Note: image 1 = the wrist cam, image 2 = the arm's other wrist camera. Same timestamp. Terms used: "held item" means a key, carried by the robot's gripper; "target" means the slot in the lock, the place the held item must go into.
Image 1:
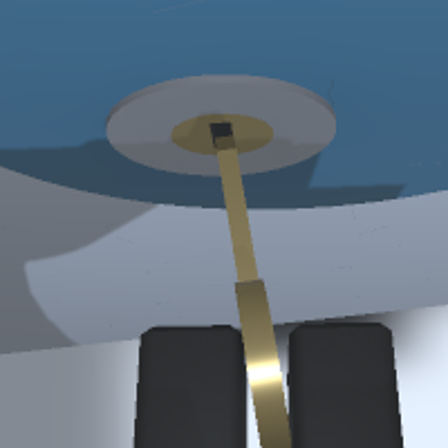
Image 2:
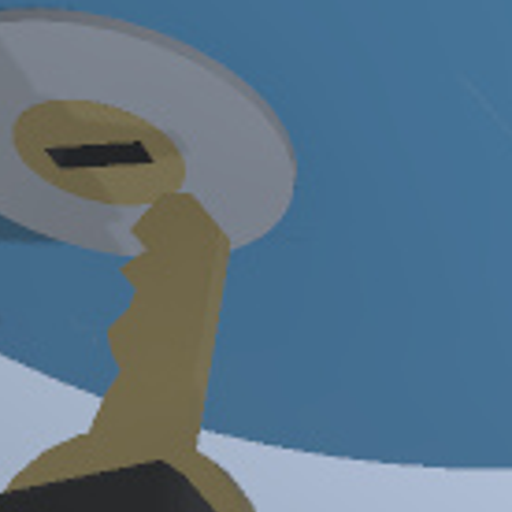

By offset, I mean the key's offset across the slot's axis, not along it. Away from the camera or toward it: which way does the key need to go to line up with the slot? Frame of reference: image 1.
away

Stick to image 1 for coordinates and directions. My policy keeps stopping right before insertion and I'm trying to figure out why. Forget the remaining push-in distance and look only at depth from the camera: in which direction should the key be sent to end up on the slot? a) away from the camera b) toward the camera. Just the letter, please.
a

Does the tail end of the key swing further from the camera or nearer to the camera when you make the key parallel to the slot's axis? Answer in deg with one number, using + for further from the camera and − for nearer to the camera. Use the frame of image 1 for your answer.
1

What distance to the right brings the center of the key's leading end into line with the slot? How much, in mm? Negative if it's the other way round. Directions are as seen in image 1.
-0.3

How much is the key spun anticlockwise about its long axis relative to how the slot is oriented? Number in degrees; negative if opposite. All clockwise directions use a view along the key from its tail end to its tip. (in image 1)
-1

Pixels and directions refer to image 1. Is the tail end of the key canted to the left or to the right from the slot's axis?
Right

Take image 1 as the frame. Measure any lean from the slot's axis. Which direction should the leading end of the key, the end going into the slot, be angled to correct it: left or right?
right

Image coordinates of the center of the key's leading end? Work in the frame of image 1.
(224, 140)

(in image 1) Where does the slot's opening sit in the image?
(222, 135)

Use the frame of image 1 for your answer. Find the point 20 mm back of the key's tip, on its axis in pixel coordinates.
(249, 290)

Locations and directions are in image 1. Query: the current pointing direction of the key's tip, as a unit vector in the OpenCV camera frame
[-0.17, -0.96, 0.21]

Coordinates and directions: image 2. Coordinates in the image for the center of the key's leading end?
(181, 200)

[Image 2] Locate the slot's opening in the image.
(98, 155)

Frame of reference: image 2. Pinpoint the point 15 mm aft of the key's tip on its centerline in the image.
(149, 383)

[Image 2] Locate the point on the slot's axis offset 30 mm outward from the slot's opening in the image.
(2, 499)

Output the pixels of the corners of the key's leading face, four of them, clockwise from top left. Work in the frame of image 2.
(160, 193), (190, 192), (202, 206), (173, 207)

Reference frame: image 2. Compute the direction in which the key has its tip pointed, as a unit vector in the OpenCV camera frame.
[0.17, -0.96, 0.24]

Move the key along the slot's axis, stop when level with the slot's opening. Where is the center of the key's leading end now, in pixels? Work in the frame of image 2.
(193, 155)

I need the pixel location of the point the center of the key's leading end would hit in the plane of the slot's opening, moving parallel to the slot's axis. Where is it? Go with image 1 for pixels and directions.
(223, 110)

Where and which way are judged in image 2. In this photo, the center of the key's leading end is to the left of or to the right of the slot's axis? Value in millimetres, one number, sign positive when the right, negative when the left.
7.2

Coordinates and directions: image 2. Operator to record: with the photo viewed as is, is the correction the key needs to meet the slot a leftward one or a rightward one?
Leftward
